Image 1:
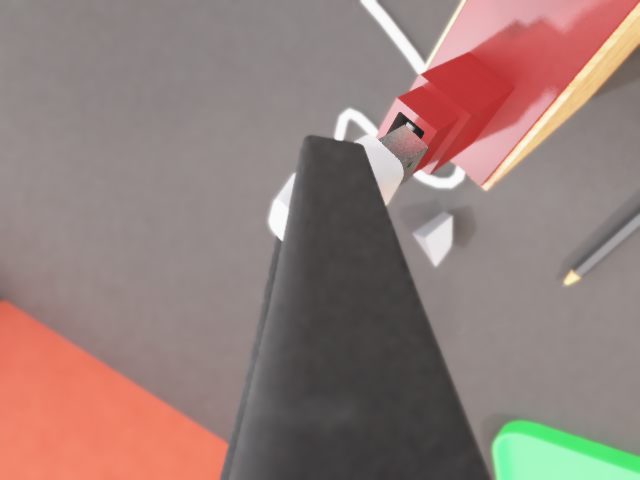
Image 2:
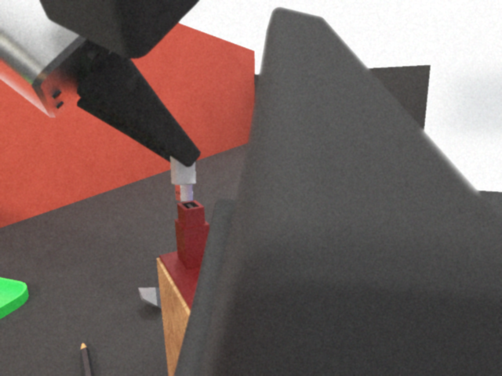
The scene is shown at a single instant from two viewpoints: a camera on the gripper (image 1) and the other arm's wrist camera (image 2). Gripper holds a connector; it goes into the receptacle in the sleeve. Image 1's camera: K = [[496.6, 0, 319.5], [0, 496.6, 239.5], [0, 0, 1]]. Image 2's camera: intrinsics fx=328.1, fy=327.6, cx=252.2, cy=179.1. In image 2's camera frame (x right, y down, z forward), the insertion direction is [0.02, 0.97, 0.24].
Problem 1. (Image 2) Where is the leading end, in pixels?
[184, 200]
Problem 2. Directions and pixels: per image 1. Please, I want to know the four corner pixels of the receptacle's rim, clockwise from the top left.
[399, 110], [425, 132], [400, 170], [377, 149]
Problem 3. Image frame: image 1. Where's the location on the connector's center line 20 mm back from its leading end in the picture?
[345, 189]
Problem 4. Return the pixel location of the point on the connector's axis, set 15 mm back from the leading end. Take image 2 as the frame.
[183, 176]
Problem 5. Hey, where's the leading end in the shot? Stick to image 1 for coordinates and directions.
[406, 153]
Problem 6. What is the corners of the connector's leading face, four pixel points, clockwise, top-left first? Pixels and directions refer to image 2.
[175, 199], [187, 198], [193, 200], [180, 202]
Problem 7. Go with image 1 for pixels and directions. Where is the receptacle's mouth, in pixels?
[400, 141]
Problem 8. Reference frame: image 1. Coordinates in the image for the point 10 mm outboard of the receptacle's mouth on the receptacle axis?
[376, 155]
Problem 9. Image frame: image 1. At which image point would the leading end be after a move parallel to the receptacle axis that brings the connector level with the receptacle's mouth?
[416, 147]
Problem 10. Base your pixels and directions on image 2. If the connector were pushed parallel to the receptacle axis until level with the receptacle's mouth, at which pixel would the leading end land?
[184, 206]
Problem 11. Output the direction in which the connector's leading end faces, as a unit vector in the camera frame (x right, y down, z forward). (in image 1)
[0.73, -0.47, 0.50]
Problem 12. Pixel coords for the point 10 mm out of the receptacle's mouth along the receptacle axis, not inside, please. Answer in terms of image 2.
[189, 189]
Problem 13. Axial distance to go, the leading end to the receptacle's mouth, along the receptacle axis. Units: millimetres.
4.2 mm
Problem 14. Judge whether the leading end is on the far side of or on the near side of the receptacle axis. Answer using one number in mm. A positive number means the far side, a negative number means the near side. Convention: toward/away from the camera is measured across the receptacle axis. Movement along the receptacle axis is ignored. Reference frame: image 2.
-2.8
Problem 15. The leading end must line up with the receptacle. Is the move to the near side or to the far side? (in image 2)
Far side
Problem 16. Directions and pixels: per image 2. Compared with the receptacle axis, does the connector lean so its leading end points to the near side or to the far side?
Near side
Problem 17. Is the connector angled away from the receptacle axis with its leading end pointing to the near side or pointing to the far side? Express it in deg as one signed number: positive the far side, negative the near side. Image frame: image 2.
-9
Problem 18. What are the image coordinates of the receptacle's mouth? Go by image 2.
[190, 205]
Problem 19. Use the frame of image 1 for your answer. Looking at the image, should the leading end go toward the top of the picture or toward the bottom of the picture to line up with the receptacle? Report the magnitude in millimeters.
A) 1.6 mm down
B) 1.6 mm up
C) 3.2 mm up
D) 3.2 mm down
C
